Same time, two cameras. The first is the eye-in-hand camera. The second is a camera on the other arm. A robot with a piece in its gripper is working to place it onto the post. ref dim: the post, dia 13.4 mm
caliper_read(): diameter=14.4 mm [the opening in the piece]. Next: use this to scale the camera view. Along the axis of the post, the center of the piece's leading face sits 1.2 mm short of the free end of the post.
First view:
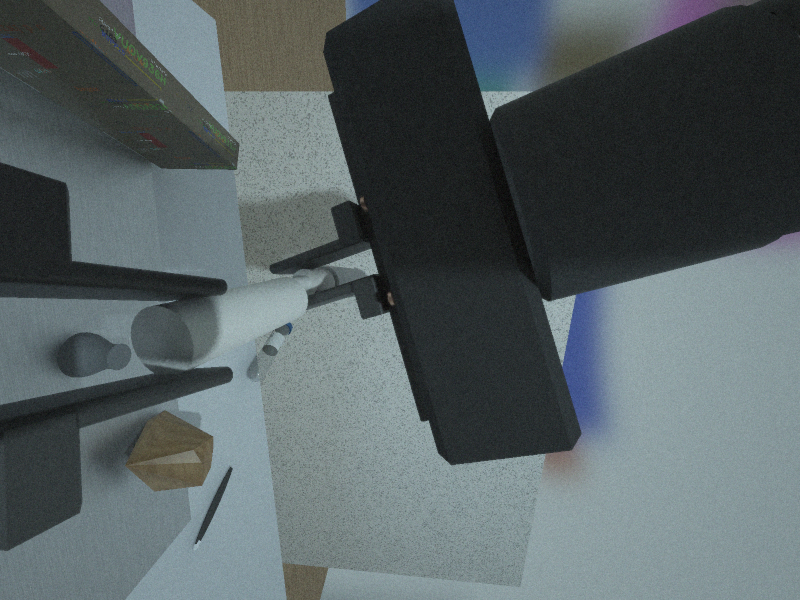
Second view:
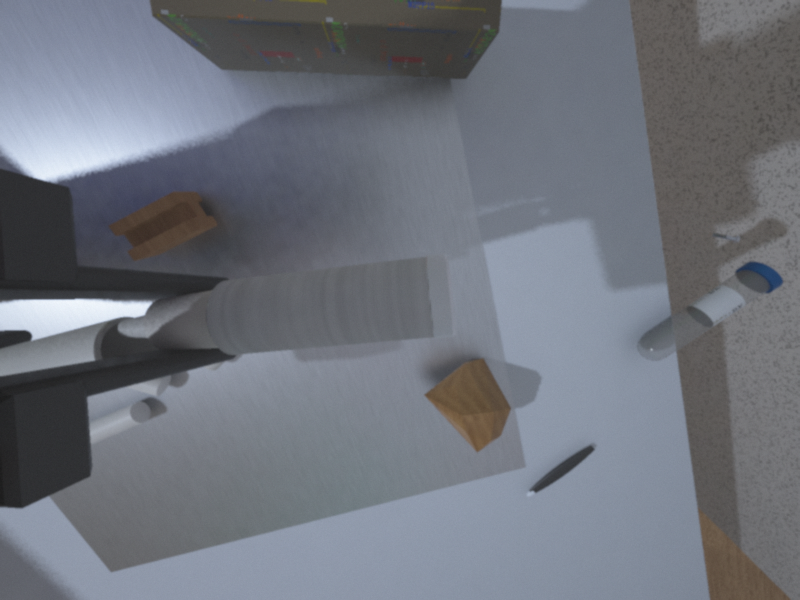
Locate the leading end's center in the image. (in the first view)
(287, 298)
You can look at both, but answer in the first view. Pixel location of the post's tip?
(290, 283)
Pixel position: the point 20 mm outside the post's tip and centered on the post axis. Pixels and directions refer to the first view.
(258, 284)
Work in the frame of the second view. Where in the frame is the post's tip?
(126, 328)
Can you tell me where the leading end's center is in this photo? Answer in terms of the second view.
(132, 349)
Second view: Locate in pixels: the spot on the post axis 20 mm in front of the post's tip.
(54, 335)
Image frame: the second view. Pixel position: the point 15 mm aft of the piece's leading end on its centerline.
(83, 361)
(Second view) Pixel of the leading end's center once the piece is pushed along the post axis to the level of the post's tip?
(136, 349)
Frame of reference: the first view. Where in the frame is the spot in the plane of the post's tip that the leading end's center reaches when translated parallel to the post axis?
(289, 298)
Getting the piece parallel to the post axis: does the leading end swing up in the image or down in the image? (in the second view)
down
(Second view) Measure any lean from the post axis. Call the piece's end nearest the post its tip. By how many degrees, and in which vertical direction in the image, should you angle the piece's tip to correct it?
7.2° down
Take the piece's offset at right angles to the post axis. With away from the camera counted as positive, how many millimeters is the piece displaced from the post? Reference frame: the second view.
2.4 mm
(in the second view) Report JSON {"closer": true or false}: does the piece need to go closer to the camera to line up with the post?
{"closer": true}
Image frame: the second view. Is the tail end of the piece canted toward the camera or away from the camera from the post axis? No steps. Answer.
away
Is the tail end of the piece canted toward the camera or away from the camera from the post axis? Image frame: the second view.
away
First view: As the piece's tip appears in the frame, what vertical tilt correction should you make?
Tip tilted down
